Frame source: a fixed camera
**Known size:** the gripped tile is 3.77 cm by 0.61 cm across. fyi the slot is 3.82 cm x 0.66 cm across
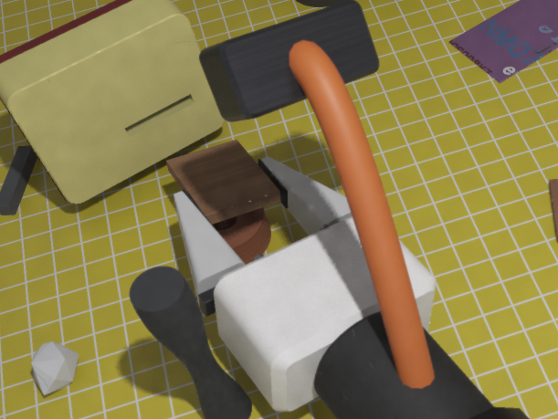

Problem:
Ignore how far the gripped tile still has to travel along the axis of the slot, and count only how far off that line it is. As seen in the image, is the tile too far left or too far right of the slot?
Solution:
Too far right

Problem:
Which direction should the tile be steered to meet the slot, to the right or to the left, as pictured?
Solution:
It should be steered to the left.

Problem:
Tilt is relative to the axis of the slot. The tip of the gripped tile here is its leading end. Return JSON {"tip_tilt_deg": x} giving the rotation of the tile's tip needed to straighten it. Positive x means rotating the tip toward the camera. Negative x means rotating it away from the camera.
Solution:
{"tip_tilt_deg": 9}

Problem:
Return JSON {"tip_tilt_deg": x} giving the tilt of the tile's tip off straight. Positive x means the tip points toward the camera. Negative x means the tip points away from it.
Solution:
{"tip_tilt_deg": -9}

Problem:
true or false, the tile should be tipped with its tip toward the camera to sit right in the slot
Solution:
true

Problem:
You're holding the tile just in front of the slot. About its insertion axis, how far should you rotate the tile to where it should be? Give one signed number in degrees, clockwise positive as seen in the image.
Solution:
-12°

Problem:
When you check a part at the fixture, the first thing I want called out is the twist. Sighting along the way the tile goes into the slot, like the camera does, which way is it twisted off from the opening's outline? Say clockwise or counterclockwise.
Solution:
clockwise

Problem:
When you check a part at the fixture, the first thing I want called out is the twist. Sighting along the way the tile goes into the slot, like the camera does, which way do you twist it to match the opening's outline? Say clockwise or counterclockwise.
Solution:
counterclockwise

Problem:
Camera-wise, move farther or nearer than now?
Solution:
Nearer

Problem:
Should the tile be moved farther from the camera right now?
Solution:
No

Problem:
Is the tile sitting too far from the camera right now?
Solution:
Yes
